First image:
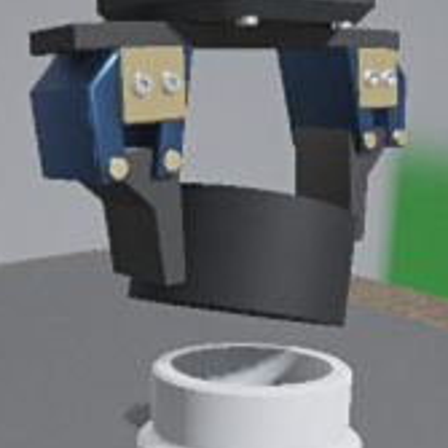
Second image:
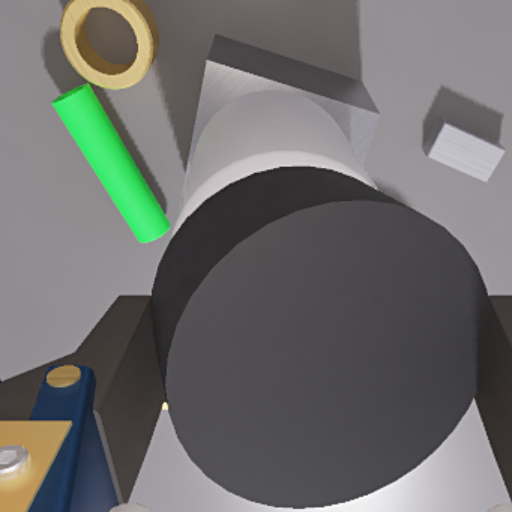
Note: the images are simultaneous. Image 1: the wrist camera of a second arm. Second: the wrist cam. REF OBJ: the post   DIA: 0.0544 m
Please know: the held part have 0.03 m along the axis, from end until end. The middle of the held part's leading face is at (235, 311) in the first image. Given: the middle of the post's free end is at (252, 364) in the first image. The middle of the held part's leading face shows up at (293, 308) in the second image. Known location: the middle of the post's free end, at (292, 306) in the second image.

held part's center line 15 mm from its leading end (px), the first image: (242, 257)
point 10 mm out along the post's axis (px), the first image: (253, 328)
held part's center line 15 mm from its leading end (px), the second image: (315, 338)
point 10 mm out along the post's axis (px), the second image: (295, 326)
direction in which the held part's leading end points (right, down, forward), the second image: [-0.32, -0.45, 0.84]
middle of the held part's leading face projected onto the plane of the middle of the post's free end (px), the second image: (289, 281)
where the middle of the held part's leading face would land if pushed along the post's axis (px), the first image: (234, 360)
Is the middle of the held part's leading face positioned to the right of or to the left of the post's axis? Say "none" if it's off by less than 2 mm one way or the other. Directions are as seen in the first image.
left
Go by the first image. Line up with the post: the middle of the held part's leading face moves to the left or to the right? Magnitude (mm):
5 mm right
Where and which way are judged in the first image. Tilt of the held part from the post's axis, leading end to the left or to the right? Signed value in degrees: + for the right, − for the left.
-6.1
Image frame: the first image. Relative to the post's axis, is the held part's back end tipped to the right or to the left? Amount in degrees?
6.1° right
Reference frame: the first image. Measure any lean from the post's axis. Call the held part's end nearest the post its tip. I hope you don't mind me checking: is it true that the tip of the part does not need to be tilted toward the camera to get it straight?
Yes
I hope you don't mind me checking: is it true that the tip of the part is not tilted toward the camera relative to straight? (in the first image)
No
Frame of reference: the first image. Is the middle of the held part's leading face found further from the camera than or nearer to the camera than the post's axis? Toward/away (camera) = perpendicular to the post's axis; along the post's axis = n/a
further
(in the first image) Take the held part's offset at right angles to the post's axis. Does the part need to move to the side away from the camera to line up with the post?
No
